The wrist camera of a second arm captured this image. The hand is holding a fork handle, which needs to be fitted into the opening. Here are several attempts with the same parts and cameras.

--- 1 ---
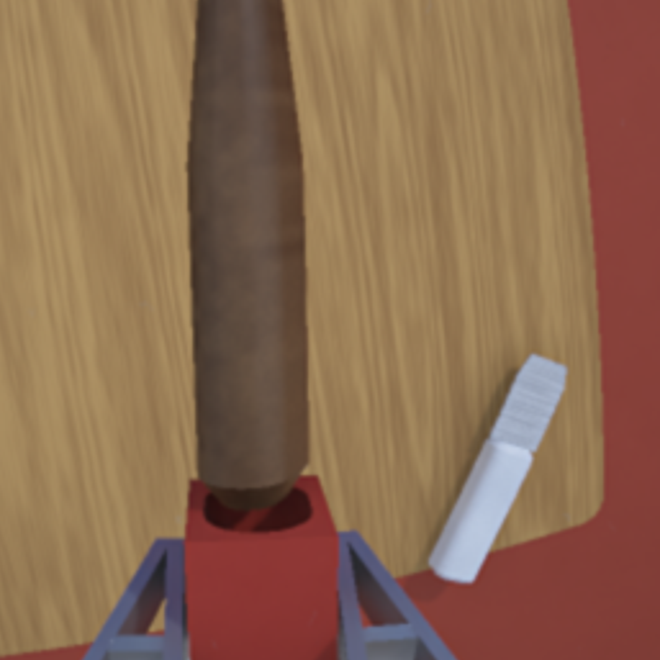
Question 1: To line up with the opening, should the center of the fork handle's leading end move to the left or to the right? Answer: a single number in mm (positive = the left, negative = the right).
-0.3
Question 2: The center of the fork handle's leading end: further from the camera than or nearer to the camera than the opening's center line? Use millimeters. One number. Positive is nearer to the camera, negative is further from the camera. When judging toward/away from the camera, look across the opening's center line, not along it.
-3.0

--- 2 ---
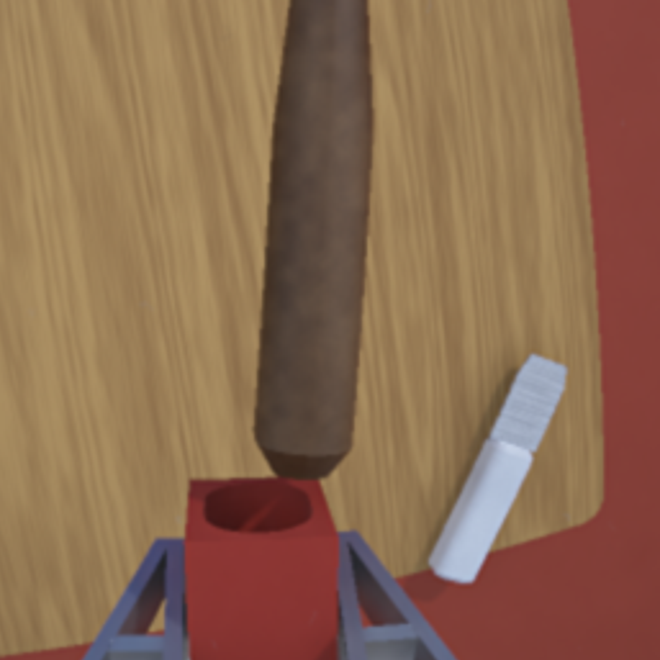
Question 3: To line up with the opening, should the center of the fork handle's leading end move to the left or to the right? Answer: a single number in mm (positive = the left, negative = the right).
+5.3
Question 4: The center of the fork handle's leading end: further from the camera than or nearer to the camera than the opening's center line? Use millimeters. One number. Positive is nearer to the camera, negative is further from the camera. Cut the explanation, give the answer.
-1.6

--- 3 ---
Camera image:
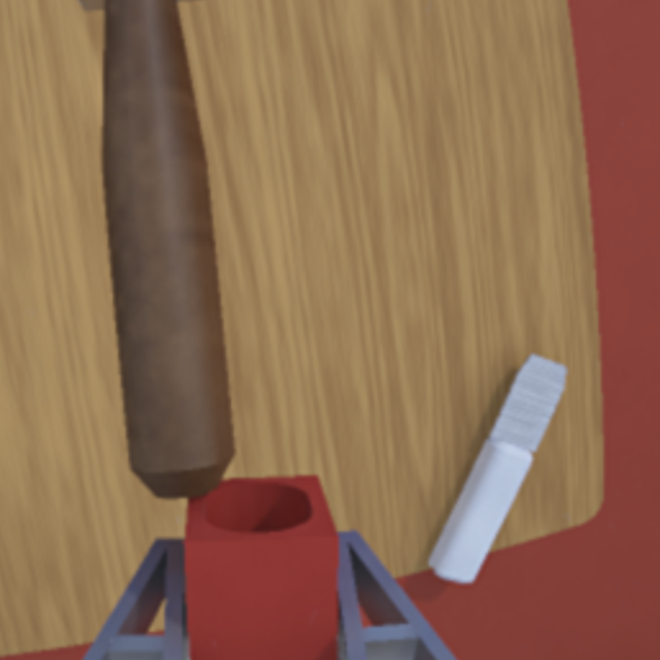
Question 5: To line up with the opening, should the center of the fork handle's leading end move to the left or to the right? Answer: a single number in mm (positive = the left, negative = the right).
-8.7
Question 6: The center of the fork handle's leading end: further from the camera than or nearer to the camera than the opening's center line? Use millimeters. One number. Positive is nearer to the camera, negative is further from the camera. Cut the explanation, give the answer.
-3.7

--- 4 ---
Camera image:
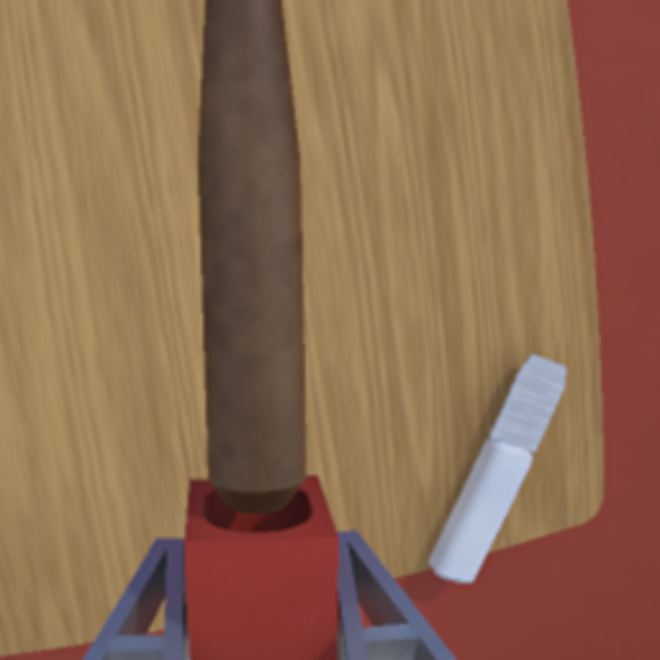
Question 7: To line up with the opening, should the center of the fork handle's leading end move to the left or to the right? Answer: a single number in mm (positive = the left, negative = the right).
0.0
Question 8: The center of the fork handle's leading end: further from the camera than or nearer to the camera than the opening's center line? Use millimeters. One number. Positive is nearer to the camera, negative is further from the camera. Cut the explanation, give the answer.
0.0

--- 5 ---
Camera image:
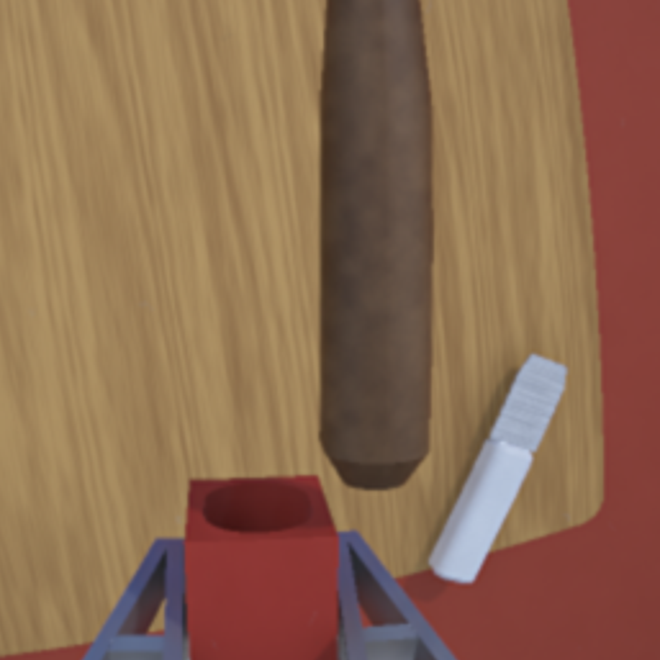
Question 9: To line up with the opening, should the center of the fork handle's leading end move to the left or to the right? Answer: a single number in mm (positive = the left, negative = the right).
+13.6
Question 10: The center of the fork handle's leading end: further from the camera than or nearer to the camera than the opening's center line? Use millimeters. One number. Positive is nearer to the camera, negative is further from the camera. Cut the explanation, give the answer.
+7.8
